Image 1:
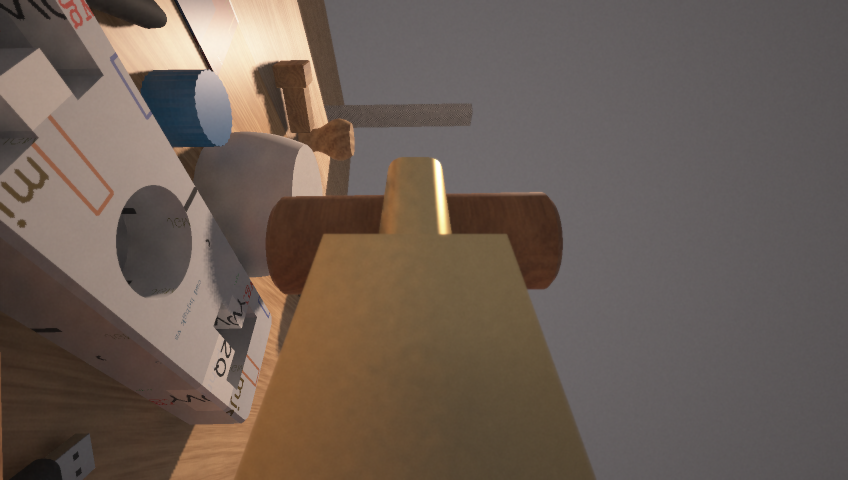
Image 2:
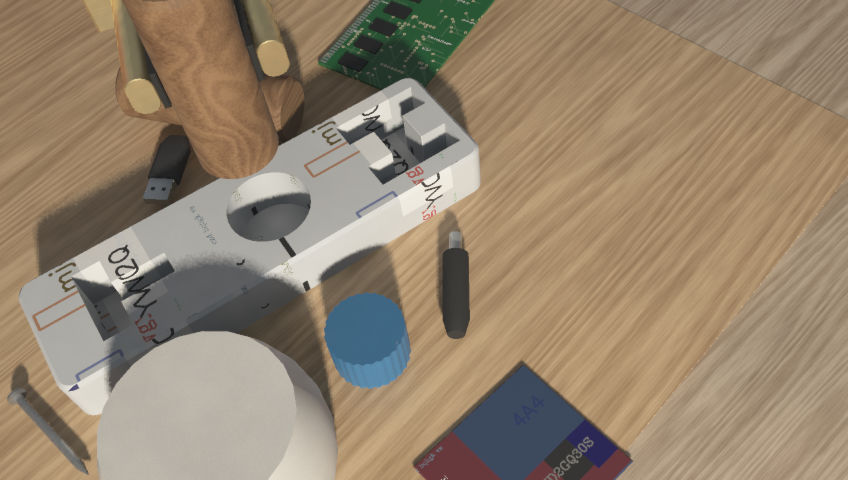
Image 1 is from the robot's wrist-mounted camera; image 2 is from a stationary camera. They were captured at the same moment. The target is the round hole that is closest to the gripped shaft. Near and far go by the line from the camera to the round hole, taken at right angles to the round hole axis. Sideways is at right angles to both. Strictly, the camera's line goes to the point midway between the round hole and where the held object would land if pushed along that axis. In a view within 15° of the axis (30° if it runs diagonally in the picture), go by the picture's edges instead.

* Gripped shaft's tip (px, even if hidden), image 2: (239, 150)
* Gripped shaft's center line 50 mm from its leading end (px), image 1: (436, 242)
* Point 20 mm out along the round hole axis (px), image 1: (222, 240)
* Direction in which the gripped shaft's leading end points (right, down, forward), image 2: [0.09, 0.55, 0.83]

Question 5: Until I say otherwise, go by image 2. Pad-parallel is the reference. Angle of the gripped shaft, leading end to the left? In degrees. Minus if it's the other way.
1
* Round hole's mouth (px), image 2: (268, 206)

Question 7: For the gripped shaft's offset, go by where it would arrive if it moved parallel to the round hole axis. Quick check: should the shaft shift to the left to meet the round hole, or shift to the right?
It should shift to the right.

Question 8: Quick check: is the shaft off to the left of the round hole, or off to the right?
It's off to the left.
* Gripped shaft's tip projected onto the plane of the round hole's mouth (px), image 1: (162, 247)
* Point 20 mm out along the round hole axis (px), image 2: (256, 177)
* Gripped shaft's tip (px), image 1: (281, 245)

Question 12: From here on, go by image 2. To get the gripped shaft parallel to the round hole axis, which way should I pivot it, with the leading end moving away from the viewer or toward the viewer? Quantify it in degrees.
0 degrees
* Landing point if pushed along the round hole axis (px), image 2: (263, 207)
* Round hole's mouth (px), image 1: (159, 242)

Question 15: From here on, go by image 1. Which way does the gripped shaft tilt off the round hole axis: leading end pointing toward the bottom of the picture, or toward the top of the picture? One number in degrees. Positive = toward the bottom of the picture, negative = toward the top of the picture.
0

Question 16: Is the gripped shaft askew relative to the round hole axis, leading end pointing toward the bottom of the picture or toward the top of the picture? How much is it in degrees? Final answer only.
0 degrees

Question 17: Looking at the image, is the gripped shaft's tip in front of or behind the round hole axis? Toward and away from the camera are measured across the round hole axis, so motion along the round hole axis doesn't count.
Behind

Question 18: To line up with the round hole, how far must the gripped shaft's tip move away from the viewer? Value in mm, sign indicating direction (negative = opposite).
-1
